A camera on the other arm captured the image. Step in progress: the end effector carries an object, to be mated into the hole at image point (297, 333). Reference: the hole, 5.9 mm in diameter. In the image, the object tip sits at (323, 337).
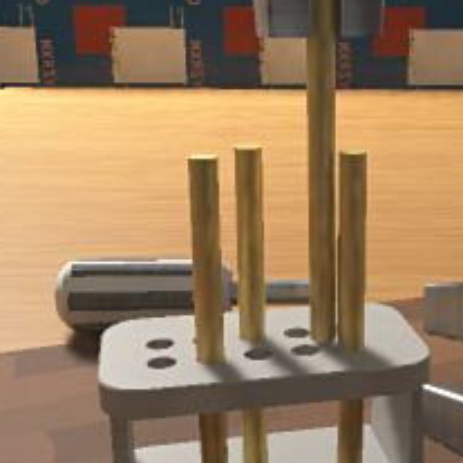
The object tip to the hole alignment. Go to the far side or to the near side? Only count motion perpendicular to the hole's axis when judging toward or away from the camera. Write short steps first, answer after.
Tip at (323, 337), hole at (297, 333)
Gap along the axis ≈ 1.3 mm
Pushed straight in, it lands at (323, 342)
Its miss has a component of 10.1 px to the near side
Scale that way ≈ 1.8 px/mm
Offset = 10.1 / 1.8 = 5.6 mm
So: Far side

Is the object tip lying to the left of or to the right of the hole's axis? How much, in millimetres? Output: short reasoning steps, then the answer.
Tip at (323, 337), hole at (297, 333)
Gap along the axis ≈ 1.3 mm
Pushed straight in, it lands at (323, 342)
Its miss has a component of 26.1 px right
Scale that way ≈ 4.72 px/mm
Offset = 26.1 / 4.72 = 5.5 mm
So: Right, 5.5 mm
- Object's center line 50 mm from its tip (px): (321, 95)
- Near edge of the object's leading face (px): (323, 342)
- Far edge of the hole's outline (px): (297, 327)
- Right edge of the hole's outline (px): (310, 332)
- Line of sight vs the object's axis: 67°
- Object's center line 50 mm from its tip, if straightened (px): (323, 95)
